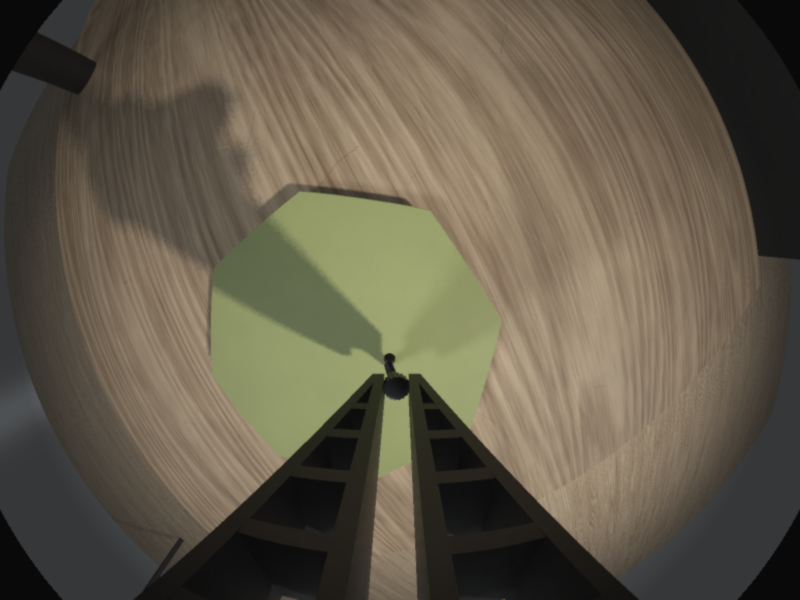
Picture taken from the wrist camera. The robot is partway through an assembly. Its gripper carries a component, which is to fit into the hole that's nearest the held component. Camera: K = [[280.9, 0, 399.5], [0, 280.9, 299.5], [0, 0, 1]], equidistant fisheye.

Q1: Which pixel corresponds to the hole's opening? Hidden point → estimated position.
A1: (389, 358)

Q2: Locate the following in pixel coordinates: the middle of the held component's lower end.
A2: (388, 365)

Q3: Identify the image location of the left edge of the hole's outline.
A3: (383, 358)

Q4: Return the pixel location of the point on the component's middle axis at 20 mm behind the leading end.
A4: (396, 386)

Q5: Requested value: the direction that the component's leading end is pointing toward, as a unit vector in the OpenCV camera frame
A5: [-0.17, -0.16, 0.97]

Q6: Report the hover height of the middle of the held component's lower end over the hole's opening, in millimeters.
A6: 1.9 mm

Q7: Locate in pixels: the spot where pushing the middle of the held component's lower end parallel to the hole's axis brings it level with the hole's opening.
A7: (388, 363)

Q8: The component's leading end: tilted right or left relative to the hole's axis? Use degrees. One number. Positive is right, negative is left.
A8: -10

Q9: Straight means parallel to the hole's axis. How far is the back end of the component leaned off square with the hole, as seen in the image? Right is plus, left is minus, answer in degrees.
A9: 10°

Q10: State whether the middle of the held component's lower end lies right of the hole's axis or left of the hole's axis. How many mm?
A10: Left, 0.1 mm

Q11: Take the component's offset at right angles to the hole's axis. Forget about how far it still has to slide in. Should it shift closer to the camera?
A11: Yes

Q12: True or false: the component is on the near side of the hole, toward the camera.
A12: False
